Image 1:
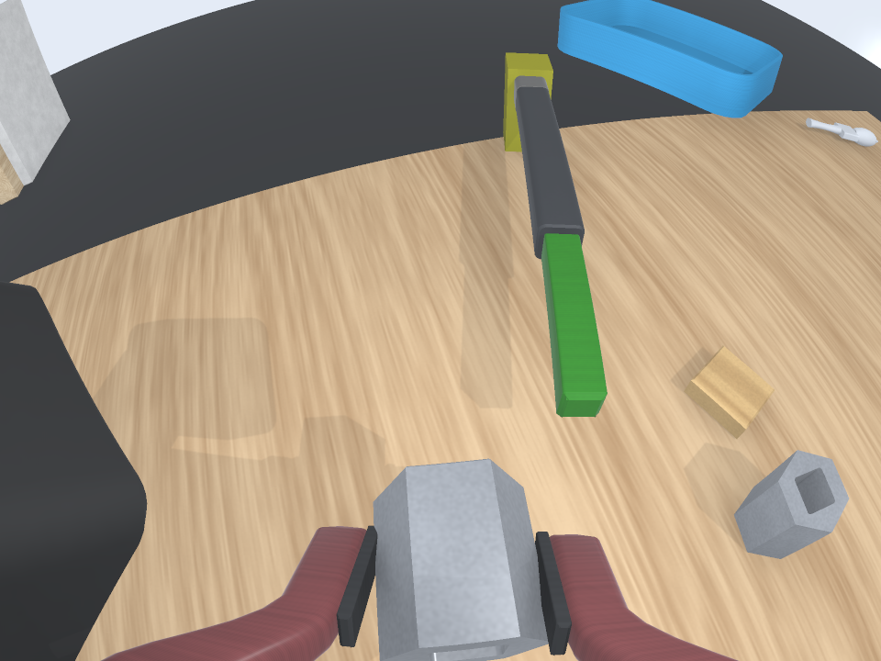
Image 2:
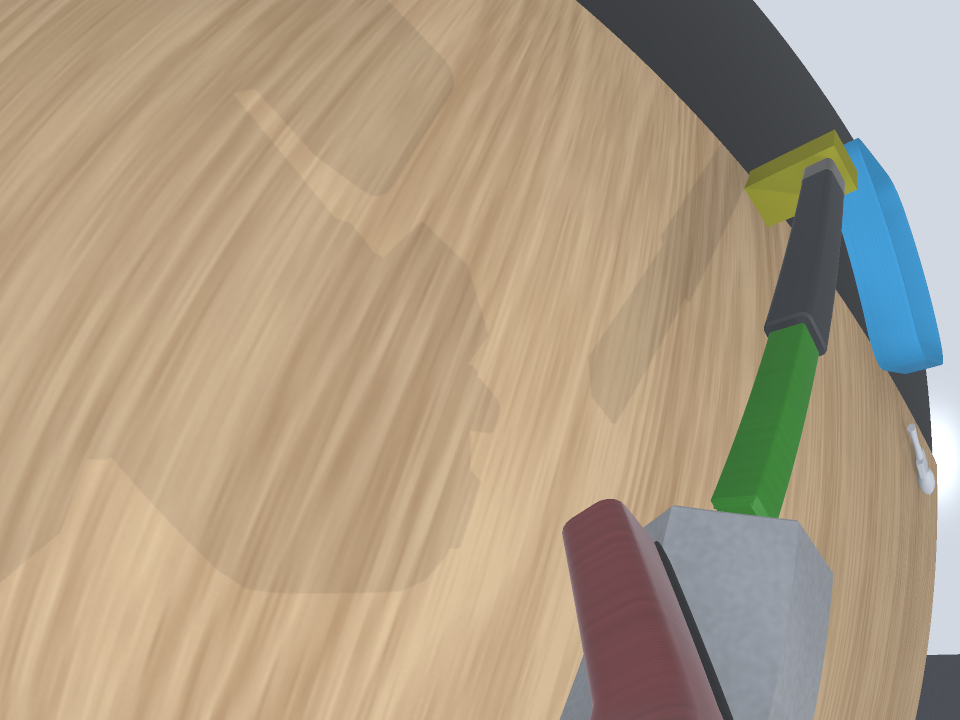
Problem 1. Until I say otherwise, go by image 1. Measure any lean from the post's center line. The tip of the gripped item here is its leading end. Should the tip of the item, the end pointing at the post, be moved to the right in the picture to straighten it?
Yes
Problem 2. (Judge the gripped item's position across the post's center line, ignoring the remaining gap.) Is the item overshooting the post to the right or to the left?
left
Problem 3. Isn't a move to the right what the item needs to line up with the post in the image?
Yes
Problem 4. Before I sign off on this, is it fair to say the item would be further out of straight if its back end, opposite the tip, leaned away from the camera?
No
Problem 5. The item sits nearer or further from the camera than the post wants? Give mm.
Nearer, 21.9 mm.
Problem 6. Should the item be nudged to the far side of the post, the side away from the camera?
Yes
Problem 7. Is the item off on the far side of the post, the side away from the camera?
No
